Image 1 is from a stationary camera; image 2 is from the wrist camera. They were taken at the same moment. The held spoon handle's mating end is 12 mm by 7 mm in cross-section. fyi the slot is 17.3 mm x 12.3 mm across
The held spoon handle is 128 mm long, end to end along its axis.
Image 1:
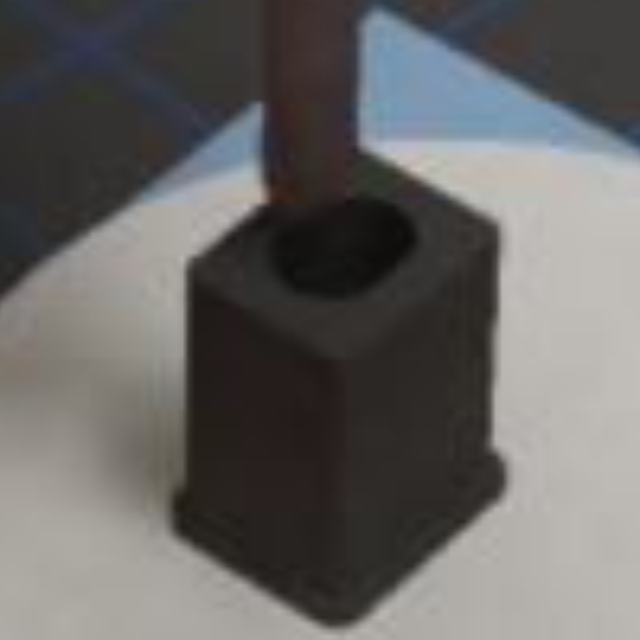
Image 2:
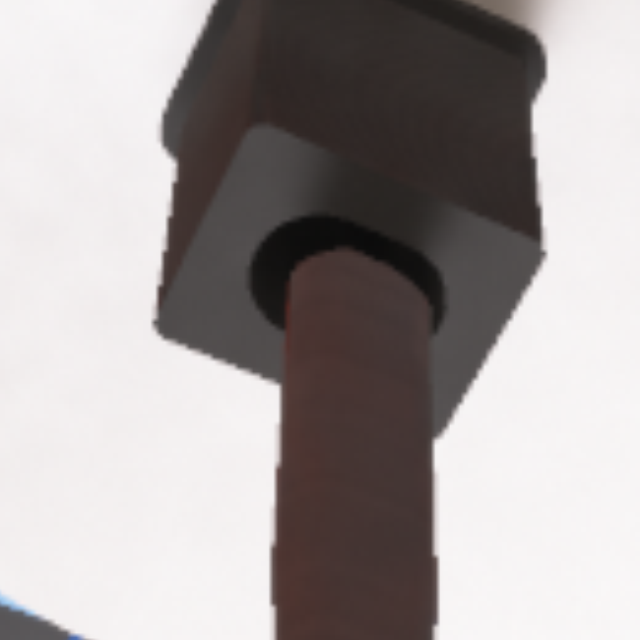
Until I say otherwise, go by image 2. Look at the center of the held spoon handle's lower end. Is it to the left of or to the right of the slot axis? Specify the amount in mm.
Right, 0.9 mm

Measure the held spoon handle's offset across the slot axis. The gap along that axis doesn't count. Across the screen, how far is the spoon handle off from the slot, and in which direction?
0.9 mm to the right

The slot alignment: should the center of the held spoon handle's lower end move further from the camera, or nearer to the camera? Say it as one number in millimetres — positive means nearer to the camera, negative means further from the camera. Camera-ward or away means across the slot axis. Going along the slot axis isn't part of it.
-4.2

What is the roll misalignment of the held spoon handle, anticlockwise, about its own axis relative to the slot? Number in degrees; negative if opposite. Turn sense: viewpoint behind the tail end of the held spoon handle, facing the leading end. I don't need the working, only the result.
0.0

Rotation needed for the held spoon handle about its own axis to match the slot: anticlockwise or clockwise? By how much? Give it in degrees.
0.0°
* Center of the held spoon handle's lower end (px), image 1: [308, 198]
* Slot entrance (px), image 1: [344, 248]
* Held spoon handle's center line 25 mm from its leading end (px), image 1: [312, 16]
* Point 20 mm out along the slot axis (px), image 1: [348, 105]
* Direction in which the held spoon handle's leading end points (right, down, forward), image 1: [0.02, 0.70, 0.71]
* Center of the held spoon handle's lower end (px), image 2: [359, 277]
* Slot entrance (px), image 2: [348, 290]
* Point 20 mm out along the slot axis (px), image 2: [345, 417]
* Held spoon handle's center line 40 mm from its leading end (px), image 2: [355, 562]
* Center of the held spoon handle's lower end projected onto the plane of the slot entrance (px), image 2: [360, 246]
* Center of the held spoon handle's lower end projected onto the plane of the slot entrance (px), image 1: [308, 234]
